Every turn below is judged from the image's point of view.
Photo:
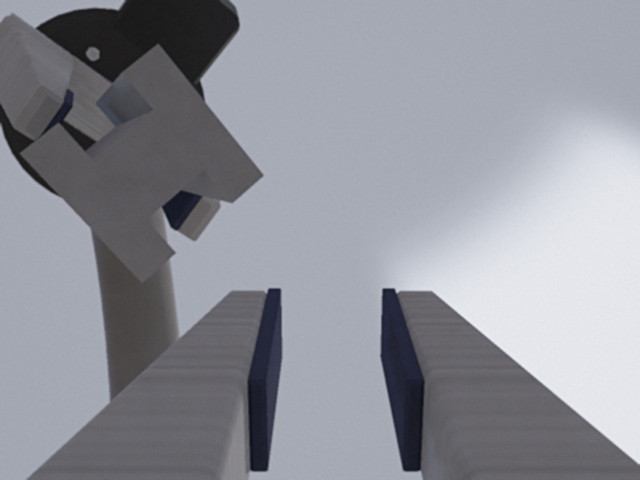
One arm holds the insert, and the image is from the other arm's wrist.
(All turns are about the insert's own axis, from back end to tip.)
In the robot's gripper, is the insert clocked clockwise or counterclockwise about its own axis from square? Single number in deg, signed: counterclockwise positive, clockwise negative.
-15.9
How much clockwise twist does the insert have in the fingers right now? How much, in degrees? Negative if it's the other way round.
15.9
